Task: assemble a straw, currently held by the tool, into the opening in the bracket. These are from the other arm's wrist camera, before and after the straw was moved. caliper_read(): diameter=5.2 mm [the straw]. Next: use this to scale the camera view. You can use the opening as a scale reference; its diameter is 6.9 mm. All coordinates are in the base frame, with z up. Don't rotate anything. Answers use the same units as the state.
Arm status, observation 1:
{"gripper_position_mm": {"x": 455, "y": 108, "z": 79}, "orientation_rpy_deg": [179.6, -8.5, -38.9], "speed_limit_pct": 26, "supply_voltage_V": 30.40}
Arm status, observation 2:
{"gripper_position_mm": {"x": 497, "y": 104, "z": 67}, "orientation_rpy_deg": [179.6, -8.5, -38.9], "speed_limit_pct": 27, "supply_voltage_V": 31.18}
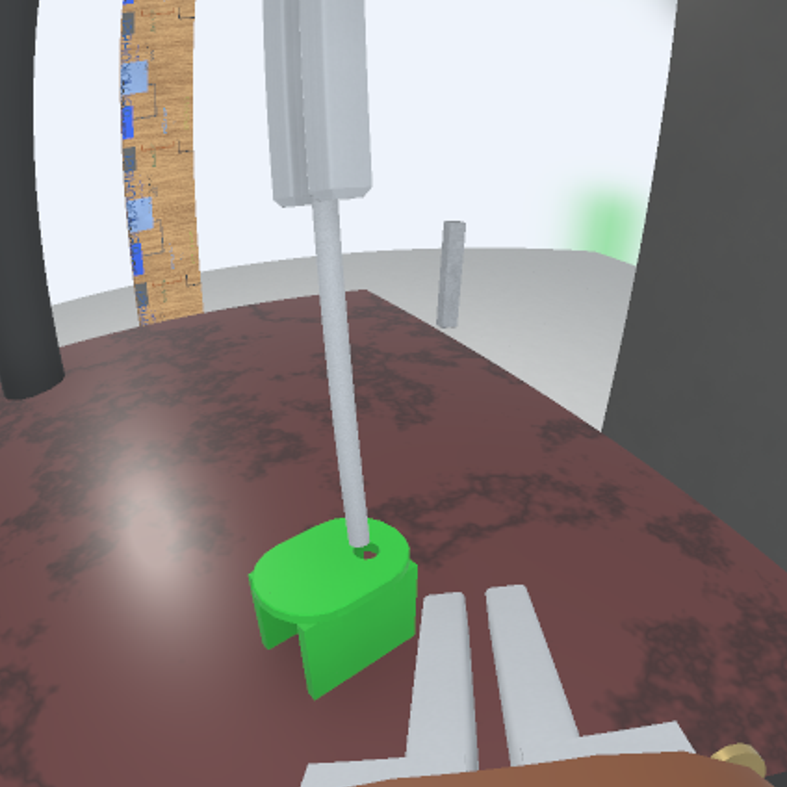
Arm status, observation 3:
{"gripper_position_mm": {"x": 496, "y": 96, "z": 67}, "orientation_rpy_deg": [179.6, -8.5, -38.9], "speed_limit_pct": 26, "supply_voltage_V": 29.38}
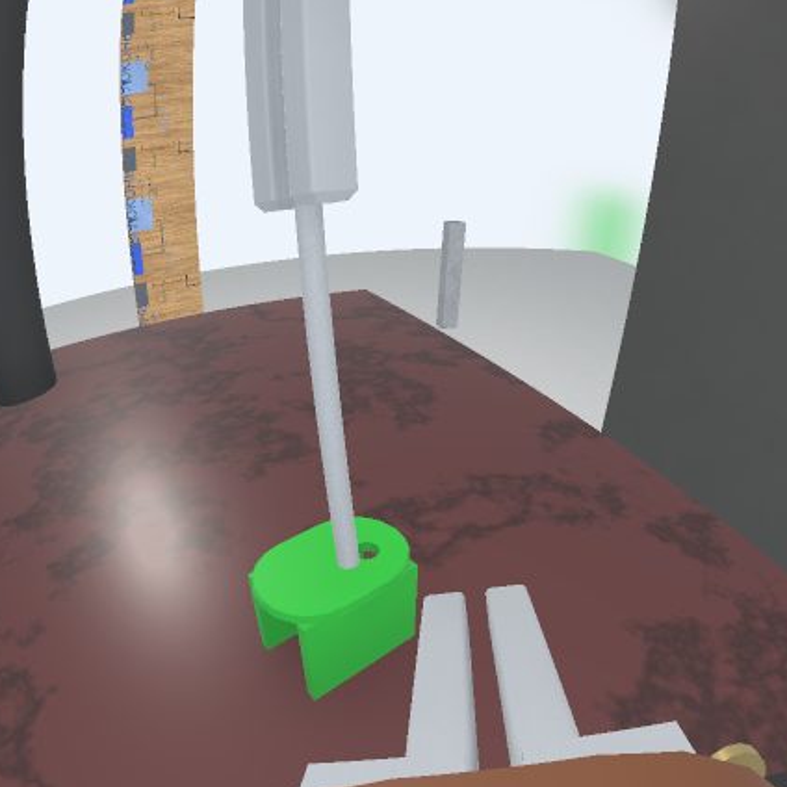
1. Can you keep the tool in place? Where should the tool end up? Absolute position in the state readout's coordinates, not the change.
{"x": 496, "y": 96, "z": 67}
